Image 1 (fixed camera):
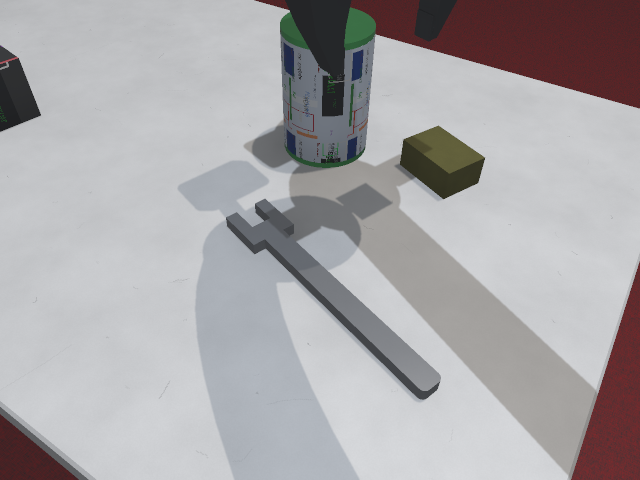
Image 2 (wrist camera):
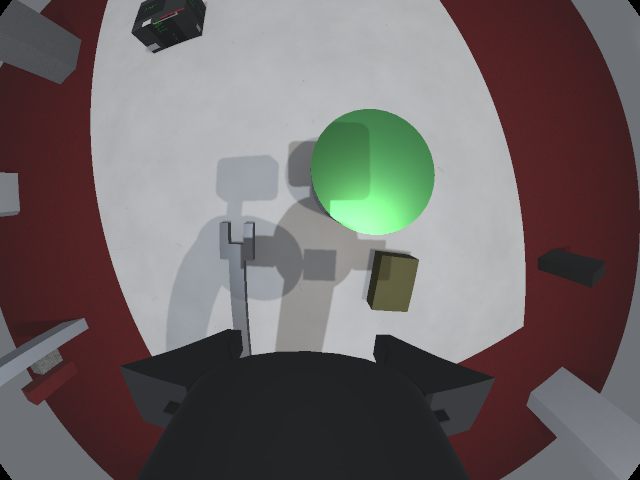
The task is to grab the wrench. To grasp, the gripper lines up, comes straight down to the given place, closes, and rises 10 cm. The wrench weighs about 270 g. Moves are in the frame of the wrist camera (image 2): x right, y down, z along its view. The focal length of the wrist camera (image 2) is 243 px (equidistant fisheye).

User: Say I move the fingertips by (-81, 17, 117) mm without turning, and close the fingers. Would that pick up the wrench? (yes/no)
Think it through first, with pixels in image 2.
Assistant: Open fingertips: (206, 305) and (269, 311)
Their height above the table: 16 mm
Way in: clear.
Between the pads: nothing. They close 6 mm short of it.
Answer: no
